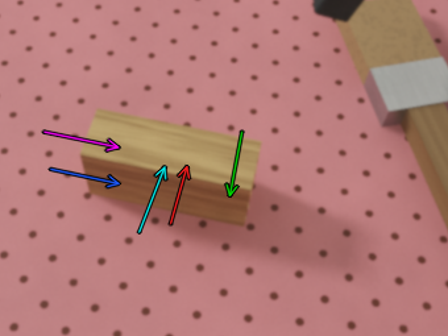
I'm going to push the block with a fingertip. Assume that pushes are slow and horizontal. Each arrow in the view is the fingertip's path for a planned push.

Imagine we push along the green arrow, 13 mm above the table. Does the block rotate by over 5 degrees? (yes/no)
yes
